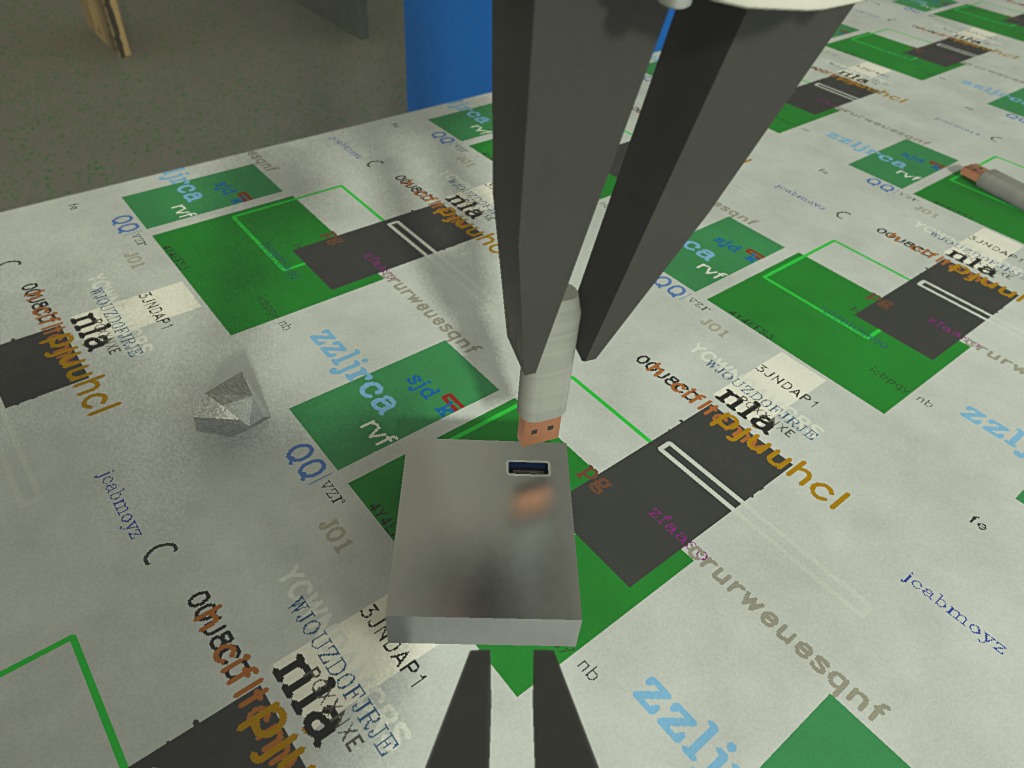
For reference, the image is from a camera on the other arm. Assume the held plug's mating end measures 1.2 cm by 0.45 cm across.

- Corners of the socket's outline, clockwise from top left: (508, 461), (547, 462), (548, 474), (508, 473)
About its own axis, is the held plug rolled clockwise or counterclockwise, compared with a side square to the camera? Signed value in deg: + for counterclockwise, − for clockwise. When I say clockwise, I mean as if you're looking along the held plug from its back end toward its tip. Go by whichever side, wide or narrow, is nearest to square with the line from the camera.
29
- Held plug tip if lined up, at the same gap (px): (531, 443)
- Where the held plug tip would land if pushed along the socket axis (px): (534, 462)
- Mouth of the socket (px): (528, 468)
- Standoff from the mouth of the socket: 11.4 mm
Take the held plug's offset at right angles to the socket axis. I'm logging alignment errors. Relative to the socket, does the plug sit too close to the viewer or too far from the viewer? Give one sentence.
It sits too far from the viewer.
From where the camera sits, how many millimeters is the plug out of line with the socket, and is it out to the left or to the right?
1.7 mm, to the right
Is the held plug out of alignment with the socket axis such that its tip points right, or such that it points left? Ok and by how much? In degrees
0 degrees
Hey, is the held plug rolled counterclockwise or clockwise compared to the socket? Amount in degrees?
Counterclockwise, 22 degrees
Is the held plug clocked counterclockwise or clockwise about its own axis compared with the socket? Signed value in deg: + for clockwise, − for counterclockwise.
-22
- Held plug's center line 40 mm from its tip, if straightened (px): (550, 335)
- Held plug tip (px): (537, 437)
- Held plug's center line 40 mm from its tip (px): (550, 335)
